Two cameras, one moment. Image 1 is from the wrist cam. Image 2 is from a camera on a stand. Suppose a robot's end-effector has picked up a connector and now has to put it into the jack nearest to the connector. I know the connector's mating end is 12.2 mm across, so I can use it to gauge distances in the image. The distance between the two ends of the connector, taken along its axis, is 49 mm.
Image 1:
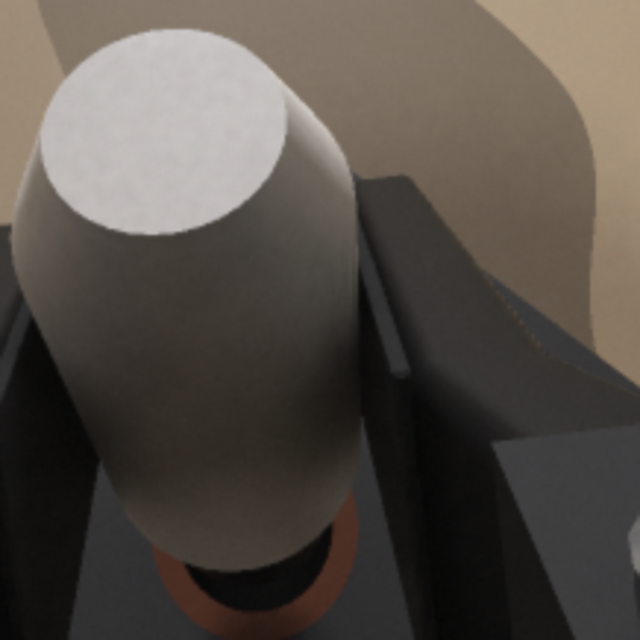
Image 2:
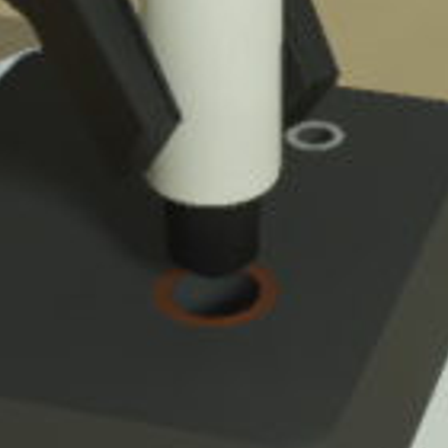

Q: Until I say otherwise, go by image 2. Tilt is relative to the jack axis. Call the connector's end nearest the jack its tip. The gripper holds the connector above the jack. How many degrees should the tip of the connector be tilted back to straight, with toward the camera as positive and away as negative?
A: +3°

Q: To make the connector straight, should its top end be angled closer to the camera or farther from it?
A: It should be angled farther from the camera.
